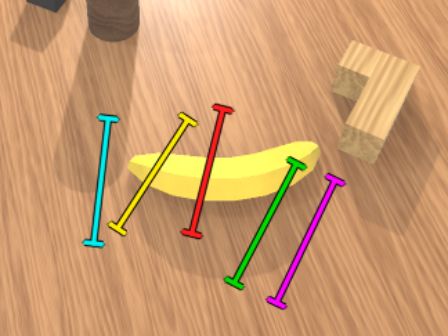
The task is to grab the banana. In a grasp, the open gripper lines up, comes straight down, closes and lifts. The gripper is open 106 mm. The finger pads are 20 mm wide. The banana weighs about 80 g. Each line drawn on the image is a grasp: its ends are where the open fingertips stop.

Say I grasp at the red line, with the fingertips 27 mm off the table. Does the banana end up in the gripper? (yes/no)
no
